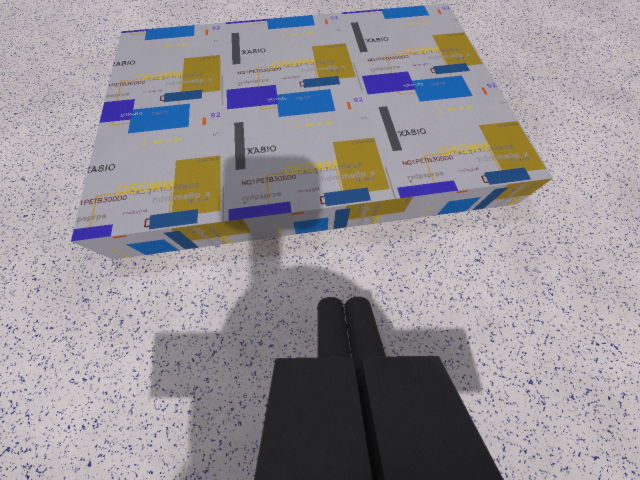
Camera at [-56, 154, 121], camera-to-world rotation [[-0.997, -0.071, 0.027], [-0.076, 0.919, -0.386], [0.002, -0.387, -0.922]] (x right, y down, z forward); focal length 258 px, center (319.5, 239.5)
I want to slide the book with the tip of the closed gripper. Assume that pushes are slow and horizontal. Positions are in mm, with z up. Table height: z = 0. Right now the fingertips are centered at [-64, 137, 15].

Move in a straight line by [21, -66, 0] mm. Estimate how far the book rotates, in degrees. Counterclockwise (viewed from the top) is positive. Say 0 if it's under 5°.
0

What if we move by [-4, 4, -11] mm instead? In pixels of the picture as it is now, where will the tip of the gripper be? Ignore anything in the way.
[350, 318]

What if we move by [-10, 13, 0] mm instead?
[368, 341]

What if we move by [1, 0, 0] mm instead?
[340, 303]

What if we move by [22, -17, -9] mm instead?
[295, 266]
